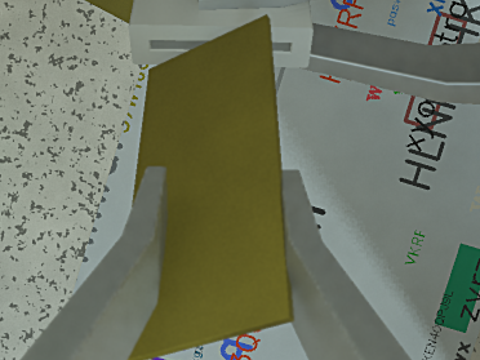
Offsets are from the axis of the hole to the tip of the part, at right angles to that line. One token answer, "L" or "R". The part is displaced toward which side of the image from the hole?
L

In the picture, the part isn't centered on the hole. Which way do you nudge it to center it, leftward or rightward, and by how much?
Rightward, 3.8 mm

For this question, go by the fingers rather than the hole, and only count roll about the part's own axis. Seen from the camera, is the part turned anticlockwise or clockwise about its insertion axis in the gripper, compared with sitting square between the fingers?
Anticlockwise

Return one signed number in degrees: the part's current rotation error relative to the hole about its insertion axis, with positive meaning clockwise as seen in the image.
-31

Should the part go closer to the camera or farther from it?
Farther

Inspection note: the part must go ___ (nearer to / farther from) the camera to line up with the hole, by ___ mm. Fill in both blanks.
Farther from, 1.7 mm
